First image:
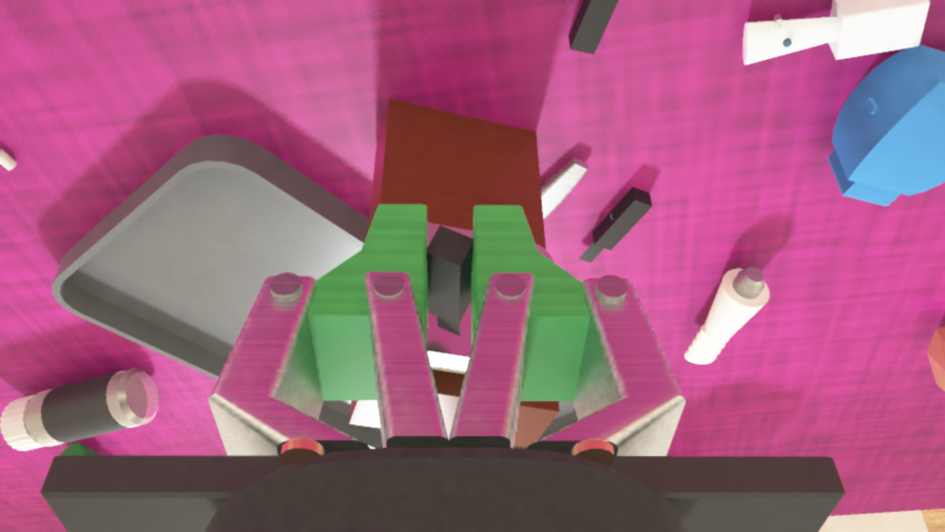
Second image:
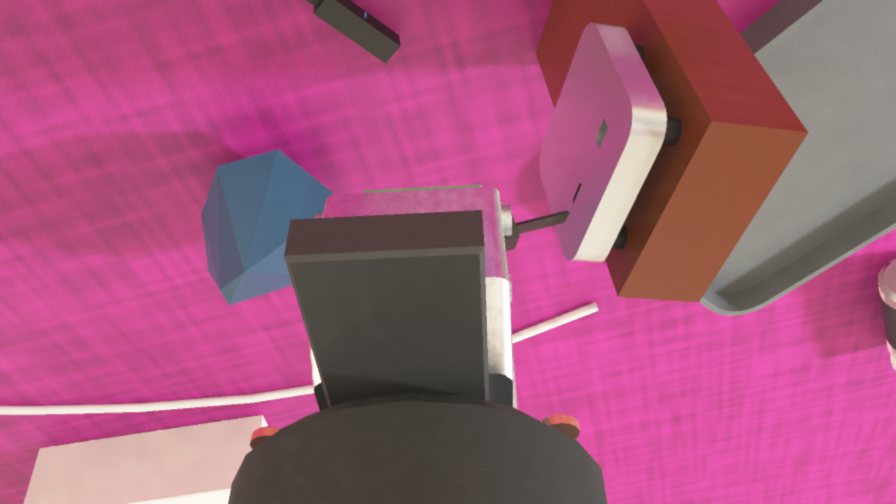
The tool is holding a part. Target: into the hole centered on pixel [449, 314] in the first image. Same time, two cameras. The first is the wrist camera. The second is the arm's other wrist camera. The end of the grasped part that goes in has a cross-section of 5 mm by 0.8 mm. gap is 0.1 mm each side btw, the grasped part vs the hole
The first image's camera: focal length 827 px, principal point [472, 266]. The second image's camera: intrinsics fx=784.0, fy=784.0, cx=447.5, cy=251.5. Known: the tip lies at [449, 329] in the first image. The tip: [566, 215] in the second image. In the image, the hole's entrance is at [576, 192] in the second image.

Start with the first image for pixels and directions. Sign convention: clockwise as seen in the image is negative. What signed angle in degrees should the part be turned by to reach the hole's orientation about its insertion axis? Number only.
23.2
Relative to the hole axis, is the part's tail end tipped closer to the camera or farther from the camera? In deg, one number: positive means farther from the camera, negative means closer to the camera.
-15.1
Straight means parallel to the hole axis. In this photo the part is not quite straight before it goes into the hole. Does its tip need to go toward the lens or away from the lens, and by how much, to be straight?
Toward the lens, 15.1°
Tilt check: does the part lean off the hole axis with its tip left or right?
right
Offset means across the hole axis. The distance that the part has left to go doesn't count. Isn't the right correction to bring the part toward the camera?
No
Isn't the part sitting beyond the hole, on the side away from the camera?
No
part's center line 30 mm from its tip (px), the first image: [449, 257]
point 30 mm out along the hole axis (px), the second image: [426, 178]
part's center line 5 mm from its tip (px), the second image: [541, 222]
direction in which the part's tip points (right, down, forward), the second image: [0.96, -0.24, 0.16]
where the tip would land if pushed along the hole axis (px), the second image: [582, 217]
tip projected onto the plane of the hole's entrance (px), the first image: [445, 338]
